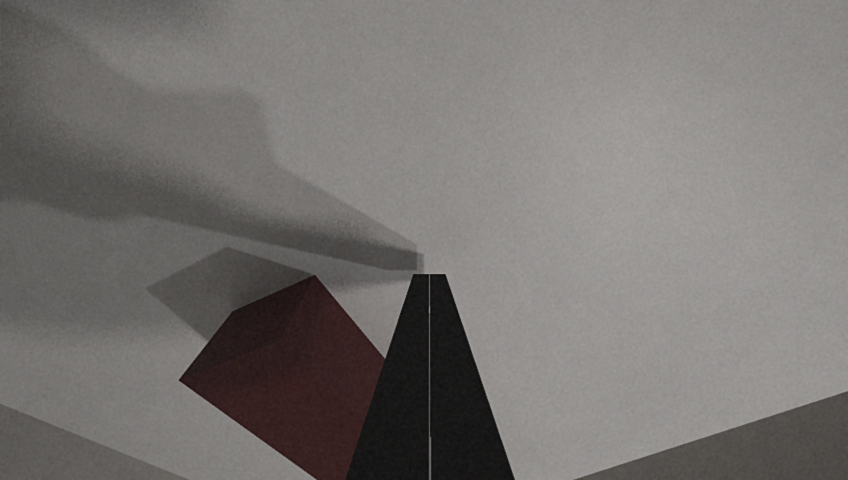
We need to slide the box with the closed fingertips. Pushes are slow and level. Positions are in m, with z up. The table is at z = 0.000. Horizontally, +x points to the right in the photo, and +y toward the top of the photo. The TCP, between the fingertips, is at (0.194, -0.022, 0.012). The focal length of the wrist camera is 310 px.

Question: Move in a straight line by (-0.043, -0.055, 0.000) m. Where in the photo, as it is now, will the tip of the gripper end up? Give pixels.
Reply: (339, 375)

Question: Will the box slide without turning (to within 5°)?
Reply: Yes.
